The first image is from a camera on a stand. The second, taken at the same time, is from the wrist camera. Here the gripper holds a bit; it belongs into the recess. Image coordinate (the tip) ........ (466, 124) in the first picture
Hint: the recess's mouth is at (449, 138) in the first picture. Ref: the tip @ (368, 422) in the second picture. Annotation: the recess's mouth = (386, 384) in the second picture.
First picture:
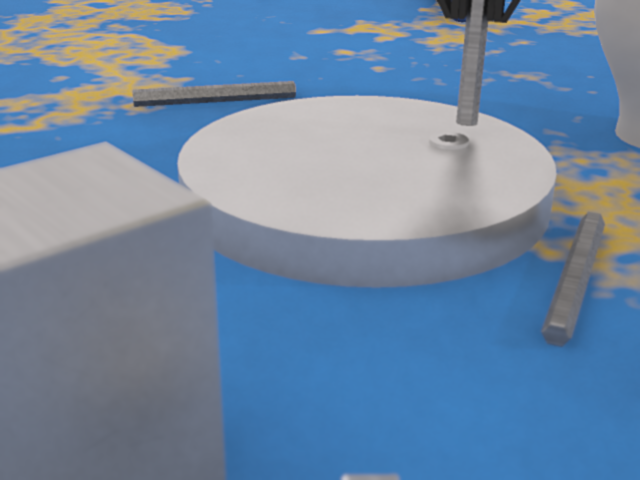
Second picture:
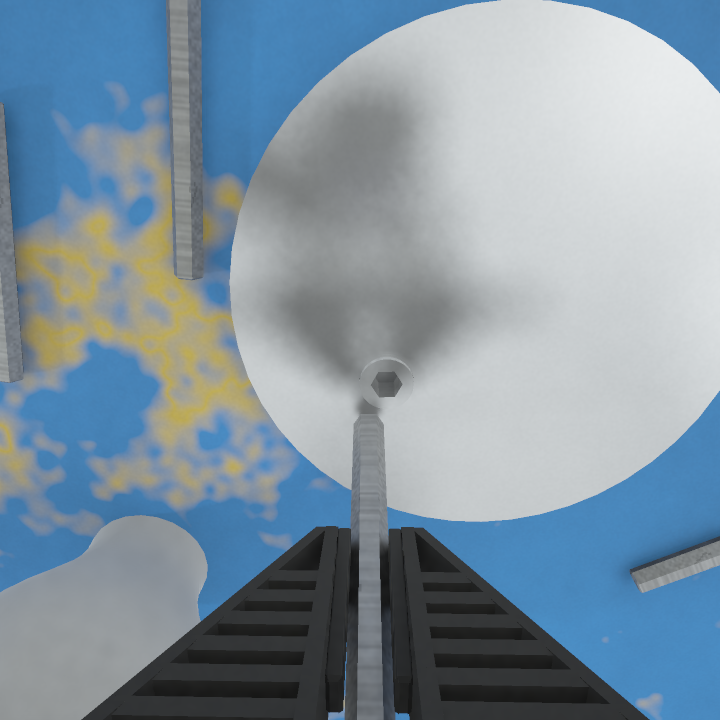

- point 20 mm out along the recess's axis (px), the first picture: (454, 65)
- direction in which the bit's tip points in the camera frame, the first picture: [-0.06, 0.96, 0.28]
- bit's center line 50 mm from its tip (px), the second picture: (369, 692)
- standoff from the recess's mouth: 1.8 mm
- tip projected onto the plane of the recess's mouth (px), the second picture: (368, 418)
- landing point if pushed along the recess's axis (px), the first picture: (466, 130)
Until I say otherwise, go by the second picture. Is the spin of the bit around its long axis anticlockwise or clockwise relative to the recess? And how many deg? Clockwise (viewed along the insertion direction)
clockwise, 2 degrees
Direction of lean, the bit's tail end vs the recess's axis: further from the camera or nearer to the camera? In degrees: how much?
further, 11 degrees
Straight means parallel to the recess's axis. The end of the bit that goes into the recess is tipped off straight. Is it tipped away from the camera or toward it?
toward
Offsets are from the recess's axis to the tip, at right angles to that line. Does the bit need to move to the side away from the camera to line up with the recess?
No
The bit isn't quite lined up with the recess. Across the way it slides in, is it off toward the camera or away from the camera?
away
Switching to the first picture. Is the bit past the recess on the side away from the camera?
Yes
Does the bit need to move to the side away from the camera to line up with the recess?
No
